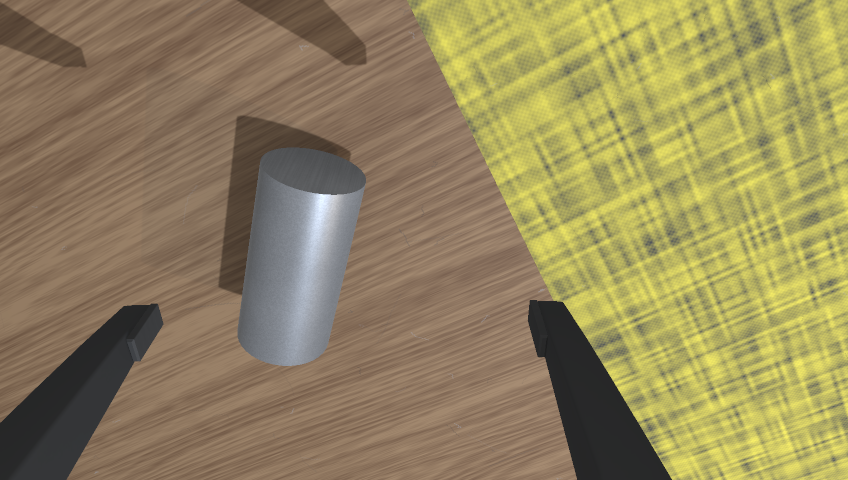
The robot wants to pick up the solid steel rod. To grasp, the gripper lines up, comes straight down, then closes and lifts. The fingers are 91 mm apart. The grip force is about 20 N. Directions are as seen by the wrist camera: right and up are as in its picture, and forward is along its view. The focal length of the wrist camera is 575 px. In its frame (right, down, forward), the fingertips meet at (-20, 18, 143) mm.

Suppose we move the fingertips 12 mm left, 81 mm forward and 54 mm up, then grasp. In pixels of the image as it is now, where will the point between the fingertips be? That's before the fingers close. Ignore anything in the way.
(341, 147)

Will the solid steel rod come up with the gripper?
No.

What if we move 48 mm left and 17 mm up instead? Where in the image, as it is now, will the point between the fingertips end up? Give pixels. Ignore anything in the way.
(153, 241)
